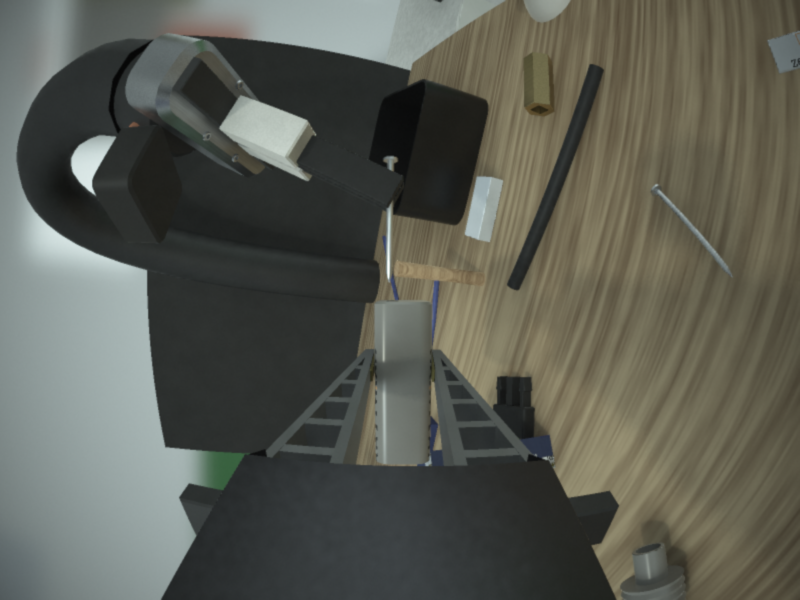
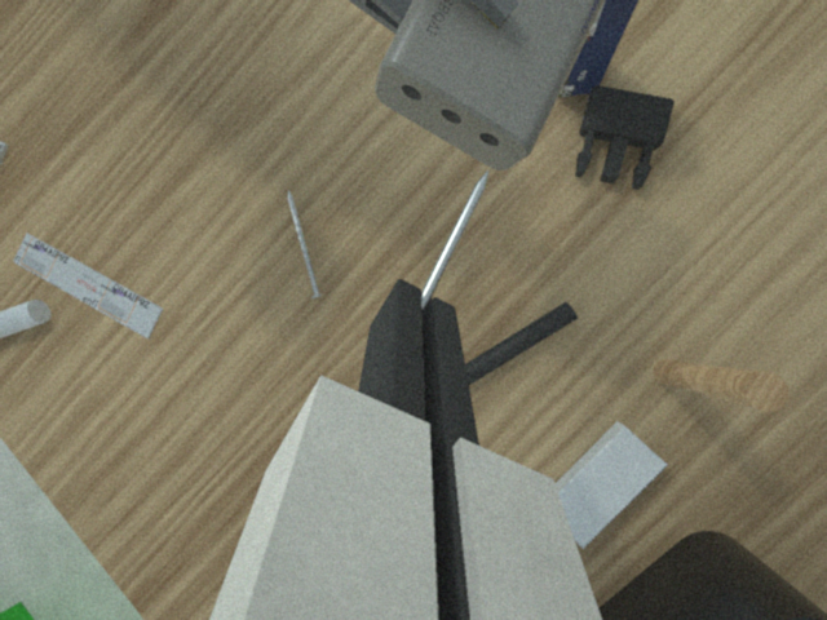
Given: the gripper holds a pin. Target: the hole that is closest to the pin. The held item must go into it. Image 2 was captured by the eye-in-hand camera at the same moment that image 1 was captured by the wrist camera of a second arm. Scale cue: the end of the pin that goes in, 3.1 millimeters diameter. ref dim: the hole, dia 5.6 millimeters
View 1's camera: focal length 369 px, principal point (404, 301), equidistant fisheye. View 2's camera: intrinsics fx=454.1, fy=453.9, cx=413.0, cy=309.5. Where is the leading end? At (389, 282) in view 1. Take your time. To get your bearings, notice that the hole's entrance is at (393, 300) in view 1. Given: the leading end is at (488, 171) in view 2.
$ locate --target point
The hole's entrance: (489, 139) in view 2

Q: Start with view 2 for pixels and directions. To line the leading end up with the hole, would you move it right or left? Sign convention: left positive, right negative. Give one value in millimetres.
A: +3.2
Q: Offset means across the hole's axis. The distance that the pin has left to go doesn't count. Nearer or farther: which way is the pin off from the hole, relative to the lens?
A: Nearer
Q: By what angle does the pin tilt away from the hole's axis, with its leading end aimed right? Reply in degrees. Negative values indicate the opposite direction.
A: +0.4
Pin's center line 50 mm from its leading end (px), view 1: (390, 177)
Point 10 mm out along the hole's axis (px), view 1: (393, 278)
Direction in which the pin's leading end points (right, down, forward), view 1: [-0.01, 1.00, 0.03]
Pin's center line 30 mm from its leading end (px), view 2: (434, 278)
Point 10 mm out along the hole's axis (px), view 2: (472, 174)
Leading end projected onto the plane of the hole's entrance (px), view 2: (502, 142)
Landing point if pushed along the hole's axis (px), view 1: (389, 300)
